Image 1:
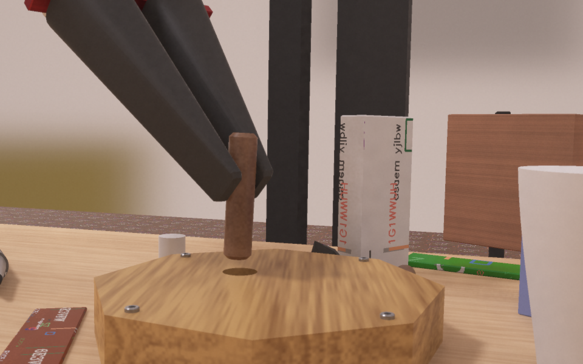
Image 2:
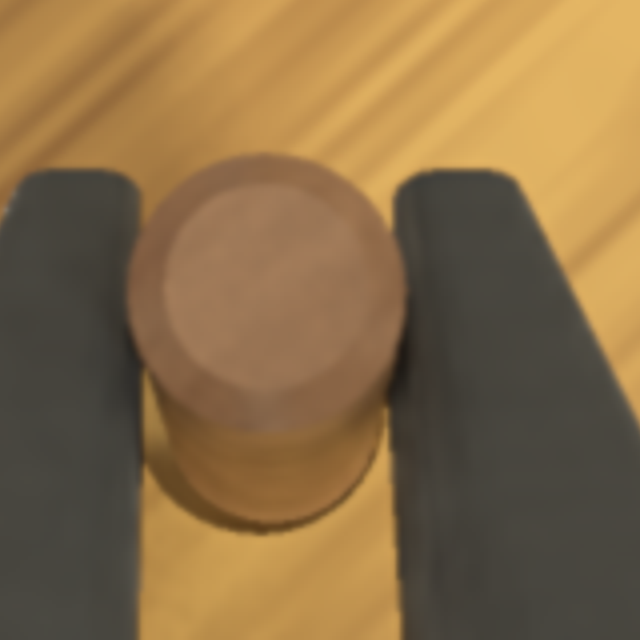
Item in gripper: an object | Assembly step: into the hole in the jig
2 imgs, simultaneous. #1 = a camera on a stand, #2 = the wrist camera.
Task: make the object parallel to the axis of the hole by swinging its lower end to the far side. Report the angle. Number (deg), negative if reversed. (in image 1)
0
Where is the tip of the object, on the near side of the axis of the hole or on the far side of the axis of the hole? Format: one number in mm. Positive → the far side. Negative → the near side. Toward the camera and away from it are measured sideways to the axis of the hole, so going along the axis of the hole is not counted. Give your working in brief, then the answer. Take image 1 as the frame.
Lower end at [237, 257], hole at [240, 271]
Gap along the axis ≈ 5.2 mm
Pushed straight in, it lands at [237, 271]
Its miss has a component of 0.2 px to the far side
Scale that way ≈ 0.6 px/mm
Offset = 0.2 / 0.6 = 0.3 mm
=> 0.3
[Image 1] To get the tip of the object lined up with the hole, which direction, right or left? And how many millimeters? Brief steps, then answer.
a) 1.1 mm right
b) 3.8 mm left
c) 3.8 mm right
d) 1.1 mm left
Lower end at [237, 257], hole at [240, 271]
Gap along the axis ≈ 5.2 mm
Pushed straight in, it lands at [237, 271]
Its miss has a component of 2.9 px left
Scale that way ≈ 2.65 px/mm
Offset = 2.9 / 2.65 = 1.1 mm
=> a
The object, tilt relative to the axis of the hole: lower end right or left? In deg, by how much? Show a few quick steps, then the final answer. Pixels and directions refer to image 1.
Lower end at [237, 257]
30 mm back along its center line: [241, 179]
If it were straight, that would be at [238, 178]
The difference has a component of 3.1 px right
At about 2.68 px/mm, that's 3.1 / 2.68 = 1.2 mm
Its back end leans asin(1.2 / 30) = 2° that way, so its lower end points left
=> Left, 2°
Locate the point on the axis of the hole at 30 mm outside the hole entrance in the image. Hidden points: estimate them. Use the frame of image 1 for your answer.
[240, 192]
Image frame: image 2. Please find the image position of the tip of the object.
[272, 414]
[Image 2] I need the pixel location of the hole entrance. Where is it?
[258, 402]
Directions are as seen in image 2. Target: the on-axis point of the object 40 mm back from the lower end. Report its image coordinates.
[267, 310]
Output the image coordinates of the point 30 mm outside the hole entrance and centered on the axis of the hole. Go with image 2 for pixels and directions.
[268, 351]
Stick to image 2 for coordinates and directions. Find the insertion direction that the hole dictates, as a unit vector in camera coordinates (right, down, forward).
[0.00, 0.29, 0.96]
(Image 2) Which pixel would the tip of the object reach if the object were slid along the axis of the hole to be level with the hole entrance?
[270, 421]
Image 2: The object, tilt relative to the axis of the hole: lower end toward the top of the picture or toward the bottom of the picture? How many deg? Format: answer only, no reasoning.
Down, 2°
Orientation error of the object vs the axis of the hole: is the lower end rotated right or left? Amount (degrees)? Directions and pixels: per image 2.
Right, 1°
